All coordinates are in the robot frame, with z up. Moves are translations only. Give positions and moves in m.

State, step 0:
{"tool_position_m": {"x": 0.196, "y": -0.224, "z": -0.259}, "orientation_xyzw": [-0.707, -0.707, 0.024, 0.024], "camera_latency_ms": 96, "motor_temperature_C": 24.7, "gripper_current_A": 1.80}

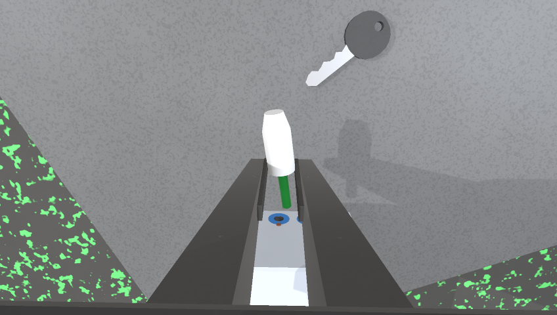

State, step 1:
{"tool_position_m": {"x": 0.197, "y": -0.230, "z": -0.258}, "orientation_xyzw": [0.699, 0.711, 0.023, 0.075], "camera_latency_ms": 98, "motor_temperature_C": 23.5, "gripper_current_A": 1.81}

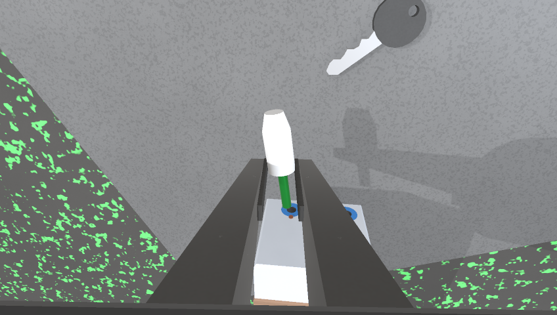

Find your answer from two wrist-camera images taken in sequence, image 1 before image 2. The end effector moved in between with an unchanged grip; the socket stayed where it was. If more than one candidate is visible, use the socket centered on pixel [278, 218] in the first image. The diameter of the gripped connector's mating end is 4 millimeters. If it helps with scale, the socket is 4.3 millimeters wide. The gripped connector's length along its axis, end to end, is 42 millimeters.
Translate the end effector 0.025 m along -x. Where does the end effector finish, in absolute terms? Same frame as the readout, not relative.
{"x": 0.172, "y": -0.230, "z": -0.258}
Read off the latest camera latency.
98 ms
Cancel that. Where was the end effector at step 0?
{"x": 0.196, "y": -0.224, "z": -0.259}
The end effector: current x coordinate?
0.197
